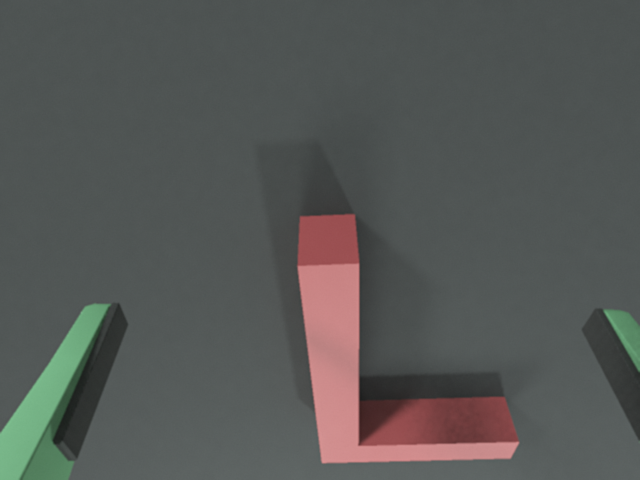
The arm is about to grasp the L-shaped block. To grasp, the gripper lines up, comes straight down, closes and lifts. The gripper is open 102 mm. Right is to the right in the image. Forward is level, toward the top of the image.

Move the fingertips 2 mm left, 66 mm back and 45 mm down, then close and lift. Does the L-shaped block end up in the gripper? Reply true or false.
true
